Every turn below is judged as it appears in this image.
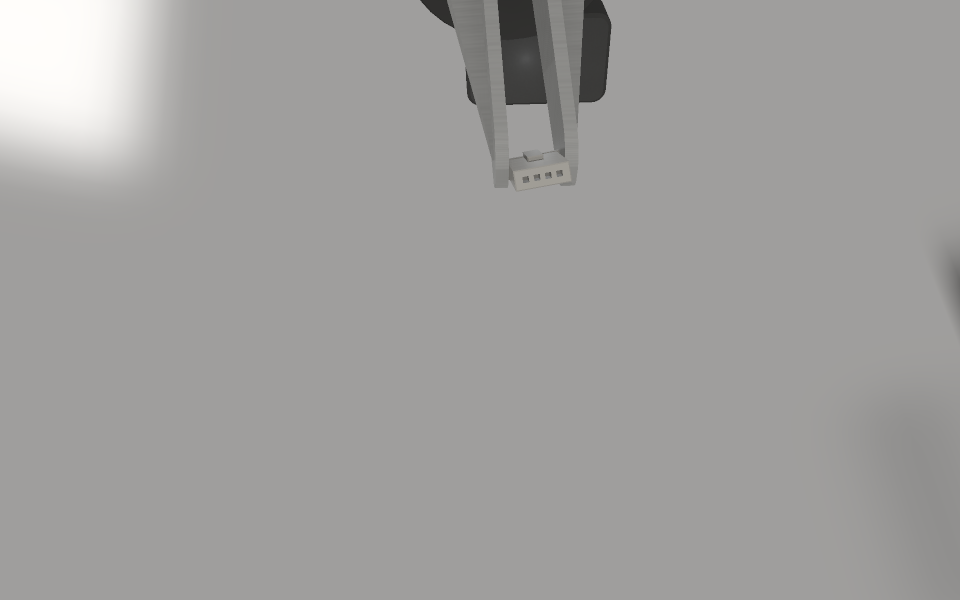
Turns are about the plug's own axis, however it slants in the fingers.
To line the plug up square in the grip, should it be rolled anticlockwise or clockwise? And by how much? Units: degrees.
9° clockwise
